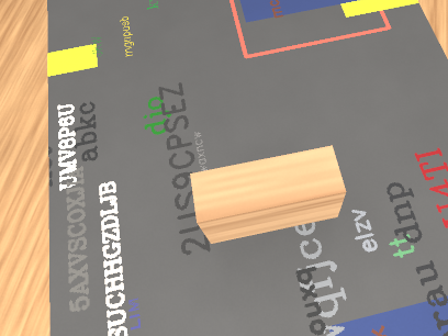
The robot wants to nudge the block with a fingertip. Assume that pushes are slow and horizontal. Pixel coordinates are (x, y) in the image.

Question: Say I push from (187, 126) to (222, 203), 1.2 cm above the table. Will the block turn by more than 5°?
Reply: Yes
